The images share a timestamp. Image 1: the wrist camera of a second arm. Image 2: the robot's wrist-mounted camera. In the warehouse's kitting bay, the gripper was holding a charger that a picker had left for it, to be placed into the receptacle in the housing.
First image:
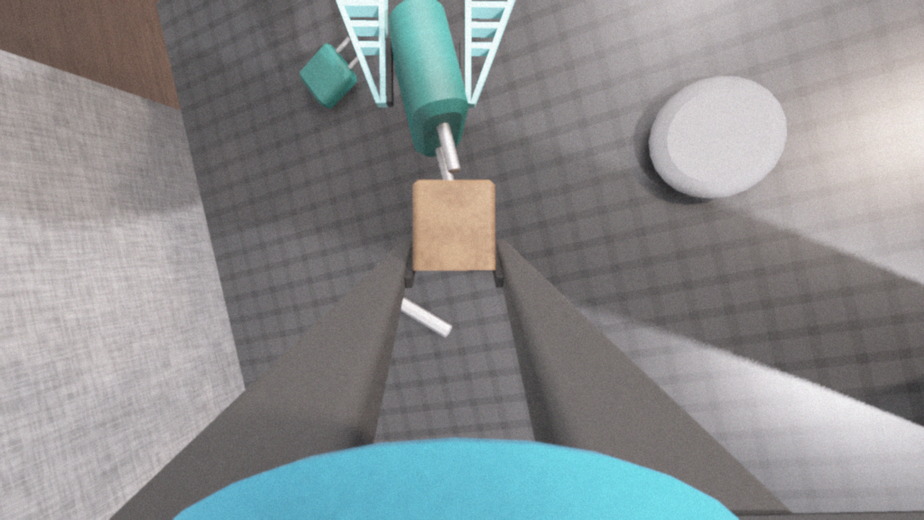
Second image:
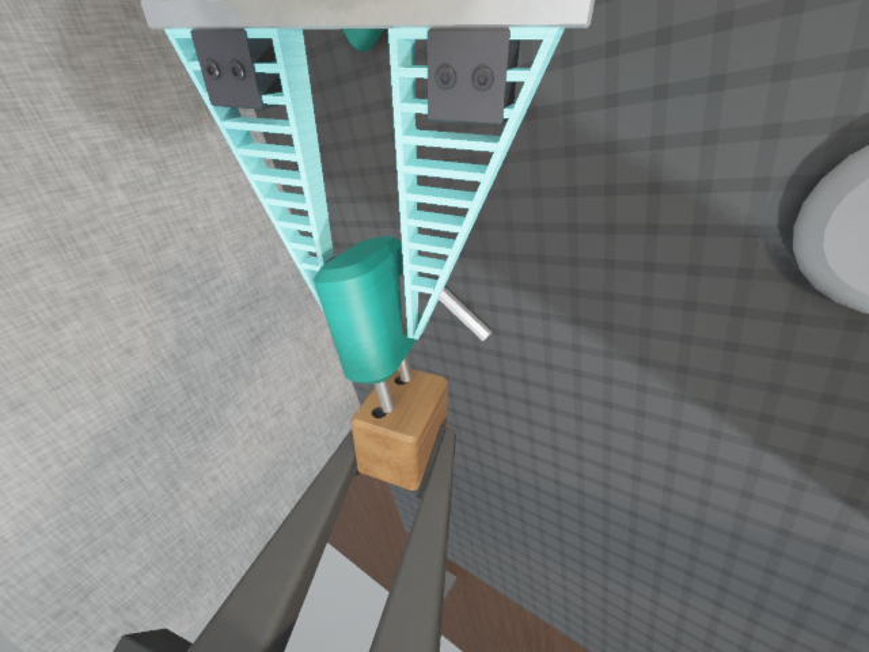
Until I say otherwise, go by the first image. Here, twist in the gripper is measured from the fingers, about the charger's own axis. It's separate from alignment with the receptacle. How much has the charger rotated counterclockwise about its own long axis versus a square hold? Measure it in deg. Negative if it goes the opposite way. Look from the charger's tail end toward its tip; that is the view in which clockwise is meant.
5
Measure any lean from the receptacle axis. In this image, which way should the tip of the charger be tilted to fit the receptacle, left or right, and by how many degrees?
Left, 14 degrees
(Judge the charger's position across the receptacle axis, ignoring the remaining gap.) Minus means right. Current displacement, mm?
-3.7 mm
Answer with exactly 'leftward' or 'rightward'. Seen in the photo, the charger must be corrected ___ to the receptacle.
leftward
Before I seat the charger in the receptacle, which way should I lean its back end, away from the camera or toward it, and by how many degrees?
Toward the camera, by 5 degrees.
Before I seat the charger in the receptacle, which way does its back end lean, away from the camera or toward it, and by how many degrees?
Away from the camera, by 5 degrees.
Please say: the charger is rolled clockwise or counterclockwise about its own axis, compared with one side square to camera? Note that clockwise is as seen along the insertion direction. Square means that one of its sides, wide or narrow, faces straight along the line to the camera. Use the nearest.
counterclockwise
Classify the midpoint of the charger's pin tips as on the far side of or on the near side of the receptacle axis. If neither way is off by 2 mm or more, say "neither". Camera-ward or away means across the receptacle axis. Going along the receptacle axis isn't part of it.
neither
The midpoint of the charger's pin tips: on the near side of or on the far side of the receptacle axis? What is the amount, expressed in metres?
near side, 0.0010 m
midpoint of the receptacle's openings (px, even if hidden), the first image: [442, 189]
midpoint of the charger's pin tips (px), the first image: [452, 180]
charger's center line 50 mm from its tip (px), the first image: [419, 50]
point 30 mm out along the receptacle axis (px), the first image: [441, 105]
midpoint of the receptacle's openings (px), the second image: [390, 395]
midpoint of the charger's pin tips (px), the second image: [398, 394]
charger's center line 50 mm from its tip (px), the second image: [364, 267]
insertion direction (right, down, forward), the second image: [-0.01, 0.83, 0.56]
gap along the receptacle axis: 0.0029 m
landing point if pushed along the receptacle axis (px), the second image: [398, 399]
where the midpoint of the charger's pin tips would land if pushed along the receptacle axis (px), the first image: [452, 188]
